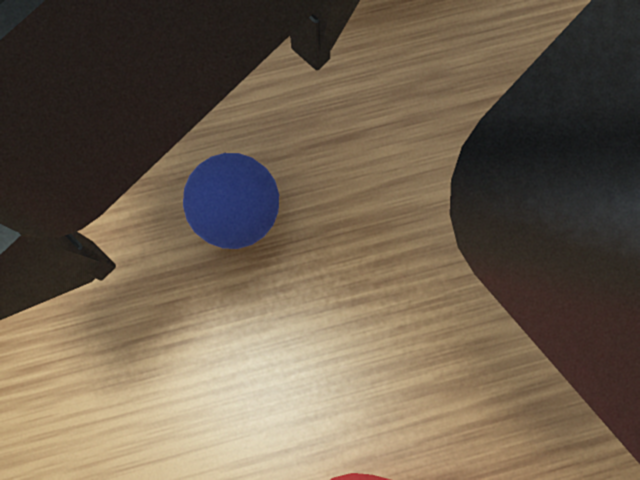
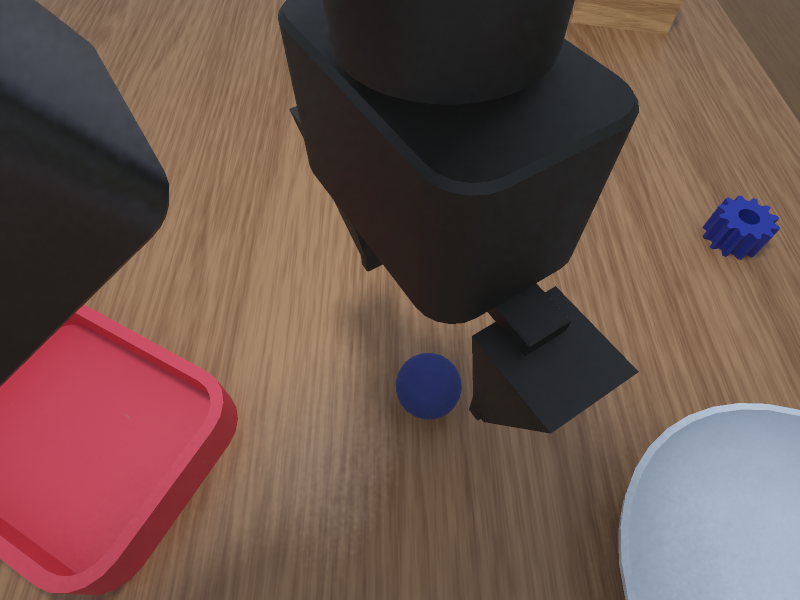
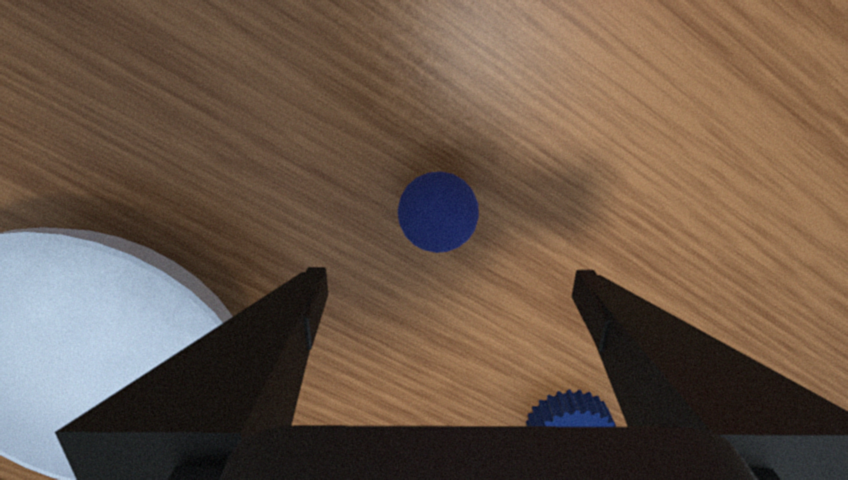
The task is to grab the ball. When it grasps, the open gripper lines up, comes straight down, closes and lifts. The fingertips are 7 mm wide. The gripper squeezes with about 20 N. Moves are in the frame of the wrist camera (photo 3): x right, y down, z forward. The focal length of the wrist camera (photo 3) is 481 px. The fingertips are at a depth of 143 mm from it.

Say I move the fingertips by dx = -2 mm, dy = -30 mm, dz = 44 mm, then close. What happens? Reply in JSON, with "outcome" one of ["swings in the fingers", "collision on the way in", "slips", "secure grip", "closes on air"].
{"outcome": "slips"}
